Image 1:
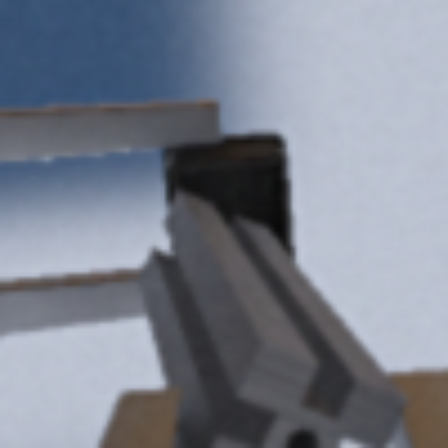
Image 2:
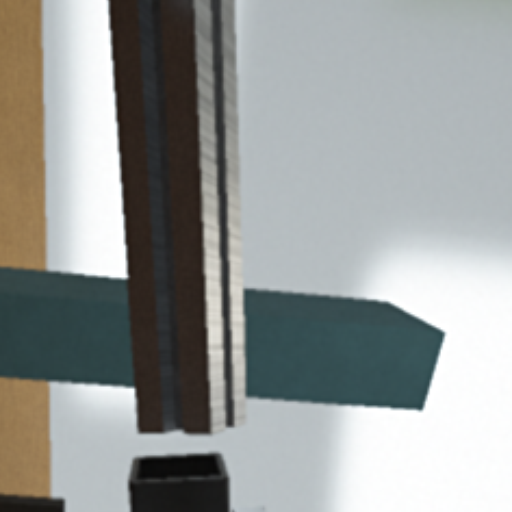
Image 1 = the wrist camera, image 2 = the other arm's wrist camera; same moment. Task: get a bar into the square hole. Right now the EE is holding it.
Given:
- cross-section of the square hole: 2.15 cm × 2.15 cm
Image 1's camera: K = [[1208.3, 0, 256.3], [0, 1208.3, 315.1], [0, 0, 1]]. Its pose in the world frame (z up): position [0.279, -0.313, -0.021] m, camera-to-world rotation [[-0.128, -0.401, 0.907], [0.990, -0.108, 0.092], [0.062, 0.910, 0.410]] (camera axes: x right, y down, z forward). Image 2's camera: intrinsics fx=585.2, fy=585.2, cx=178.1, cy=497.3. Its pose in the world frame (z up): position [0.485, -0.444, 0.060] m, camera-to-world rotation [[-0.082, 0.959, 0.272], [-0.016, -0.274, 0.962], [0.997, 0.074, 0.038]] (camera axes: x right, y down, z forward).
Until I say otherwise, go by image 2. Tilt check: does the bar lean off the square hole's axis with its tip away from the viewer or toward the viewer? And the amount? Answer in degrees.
Toward, 6°

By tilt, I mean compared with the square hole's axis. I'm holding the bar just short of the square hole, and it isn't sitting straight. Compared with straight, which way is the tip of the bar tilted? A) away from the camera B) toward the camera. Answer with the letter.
B

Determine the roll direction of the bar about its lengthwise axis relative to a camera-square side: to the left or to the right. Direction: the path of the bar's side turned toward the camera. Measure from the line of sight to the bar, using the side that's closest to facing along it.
Left

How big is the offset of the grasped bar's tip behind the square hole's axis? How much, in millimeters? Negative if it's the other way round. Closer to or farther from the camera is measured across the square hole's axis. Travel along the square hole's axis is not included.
-6.9

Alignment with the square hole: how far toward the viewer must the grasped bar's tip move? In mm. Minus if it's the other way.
-6.9

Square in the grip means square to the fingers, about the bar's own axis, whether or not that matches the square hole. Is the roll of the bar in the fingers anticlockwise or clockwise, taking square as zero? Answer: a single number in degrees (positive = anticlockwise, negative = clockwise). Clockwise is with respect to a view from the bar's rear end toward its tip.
-30

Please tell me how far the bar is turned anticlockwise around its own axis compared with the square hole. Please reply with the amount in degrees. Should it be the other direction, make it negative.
-30

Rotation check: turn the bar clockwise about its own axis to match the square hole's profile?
No
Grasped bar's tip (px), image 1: (202, 254)
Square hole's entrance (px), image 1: (232, 219)
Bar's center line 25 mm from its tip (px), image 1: (218, 284)
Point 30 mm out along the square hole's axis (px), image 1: (239, 252)
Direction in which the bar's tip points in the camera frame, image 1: [-0.16, -0.27, 0.95]
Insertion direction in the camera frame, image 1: [-0.06, -0.28, 0.96]
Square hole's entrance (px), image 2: (177, 466)
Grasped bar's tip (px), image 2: (193, 428)
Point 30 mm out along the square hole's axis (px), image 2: (172, 350)
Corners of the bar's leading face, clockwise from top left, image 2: (137, 433), (177, 423), (246, 423), (212, 434)
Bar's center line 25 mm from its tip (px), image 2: (188, 323)
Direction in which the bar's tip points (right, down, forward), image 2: [0.05, 0.97, 0.24]
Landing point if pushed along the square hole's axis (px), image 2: (195, 473)
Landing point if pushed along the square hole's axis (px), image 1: (201, 241)

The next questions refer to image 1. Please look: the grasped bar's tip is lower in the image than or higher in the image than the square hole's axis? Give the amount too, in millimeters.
Lower, 4.8 mm

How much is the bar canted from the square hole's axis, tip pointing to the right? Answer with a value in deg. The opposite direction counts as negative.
-6
